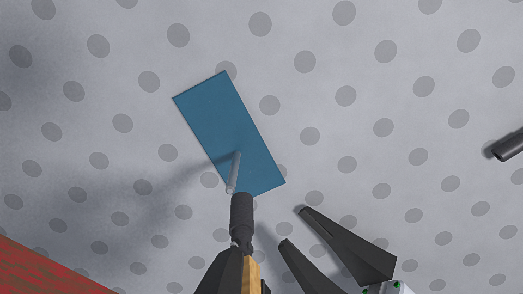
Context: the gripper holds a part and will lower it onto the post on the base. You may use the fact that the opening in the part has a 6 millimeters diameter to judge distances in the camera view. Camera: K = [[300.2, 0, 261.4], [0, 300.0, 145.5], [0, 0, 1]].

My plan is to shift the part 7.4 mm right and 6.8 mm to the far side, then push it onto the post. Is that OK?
No. That move goes the wrong way. Tilt the part's rear end 5° left and 14° to the near side, pivoting on its leading end. Shift the part 7.4 mm left and 6.8 mm to the far side. Then slide it straight on.
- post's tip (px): (229, 191)
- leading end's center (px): (242, 199)
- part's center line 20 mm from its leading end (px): (241, 229)
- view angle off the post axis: 31°
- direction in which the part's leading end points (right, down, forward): [-0.04, -0.59, 0.81]
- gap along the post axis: 17.2 mm
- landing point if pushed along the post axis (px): (243, 183)
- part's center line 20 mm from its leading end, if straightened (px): (239, 222)
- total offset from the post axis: 10.0 mm
